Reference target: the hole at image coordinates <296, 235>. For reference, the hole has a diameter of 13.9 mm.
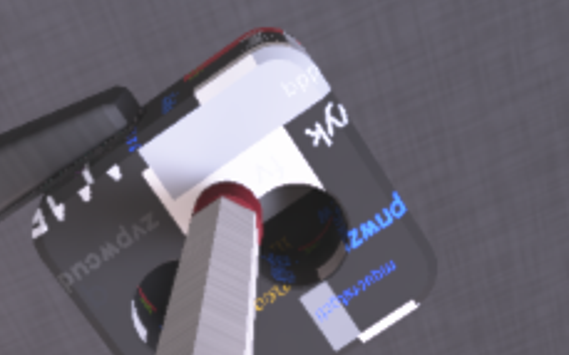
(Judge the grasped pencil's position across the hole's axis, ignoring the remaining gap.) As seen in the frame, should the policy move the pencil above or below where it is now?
Below

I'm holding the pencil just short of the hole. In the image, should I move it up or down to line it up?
down

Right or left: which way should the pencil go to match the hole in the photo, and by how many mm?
Right, 8.9 mm

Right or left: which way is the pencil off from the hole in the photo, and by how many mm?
Left, 8.9 mm

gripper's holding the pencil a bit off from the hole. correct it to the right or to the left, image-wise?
to the right

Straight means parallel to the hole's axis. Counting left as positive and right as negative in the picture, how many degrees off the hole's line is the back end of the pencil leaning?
4°
